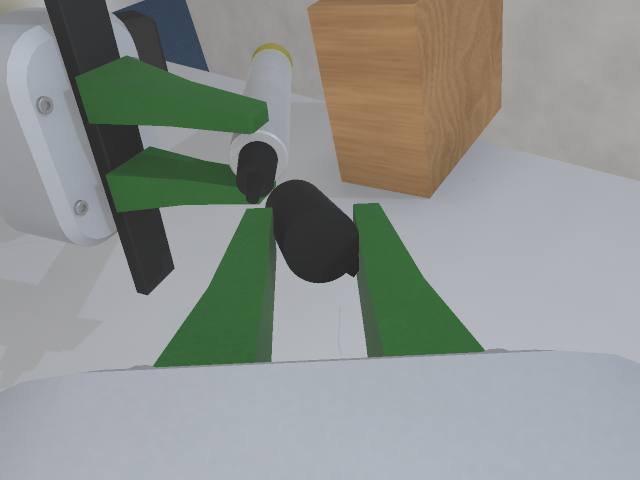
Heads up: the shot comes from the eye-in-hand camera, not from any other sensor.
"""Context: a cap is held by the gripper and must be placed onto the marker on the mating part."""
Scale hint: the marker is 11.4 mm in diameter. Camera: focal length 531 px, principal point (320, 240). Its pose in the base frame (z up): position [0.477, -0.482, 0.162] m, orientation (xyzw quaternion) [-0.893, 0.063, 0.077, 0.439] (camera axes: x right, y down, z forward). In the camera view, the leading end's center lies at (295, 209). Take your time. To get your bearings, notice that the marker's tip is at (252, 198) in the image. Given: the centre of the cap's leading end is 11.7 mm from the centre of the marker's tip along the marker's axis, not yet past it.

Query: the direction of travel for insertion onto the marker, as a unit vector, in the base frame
[0.00, 1.00, -0.06]

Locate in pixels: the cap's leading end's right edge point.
(325, 211)

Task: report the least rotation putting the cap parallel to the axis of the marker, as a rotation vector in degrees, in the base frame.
[15, -1, -14]

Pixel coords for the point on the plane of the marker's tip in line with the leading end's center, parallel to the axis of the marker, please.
(295, 185)

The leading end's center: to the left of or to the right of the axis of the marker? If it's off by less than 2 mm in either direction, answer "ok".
Right

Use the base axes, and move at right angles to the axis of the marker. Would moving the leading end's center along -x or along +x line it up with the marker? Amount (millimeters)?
-x, 11.5 mm

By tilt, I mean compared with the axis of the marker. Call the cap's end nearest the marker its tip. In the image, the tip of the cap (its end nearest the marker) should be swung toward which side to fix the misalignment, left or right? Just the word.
right

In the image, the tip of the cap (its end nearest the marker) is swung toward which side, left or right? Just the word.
left

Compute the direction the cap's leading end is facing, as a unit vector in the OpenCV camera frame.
[-0.21, -0.28, 0.94]

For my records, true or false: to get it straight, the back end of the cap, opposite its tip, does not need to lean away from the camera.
False

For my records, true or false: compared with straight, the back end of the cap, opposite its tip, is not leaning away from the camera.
True

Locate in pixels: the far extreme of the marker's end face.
(252, 204)

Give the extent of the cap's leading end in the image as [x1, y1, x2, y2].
[264, 179, 325, 239]

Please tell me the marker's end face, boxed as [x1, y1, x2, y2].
[245, 192, 259, 204]

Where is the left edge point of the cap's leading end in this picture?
(264, 208)

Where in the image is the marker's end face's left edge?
(245, 197)

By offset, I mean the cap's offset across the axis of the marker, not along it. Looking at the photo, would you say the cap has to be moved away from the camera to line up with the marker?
Yes

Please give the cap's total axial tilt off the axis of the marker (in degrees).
20°
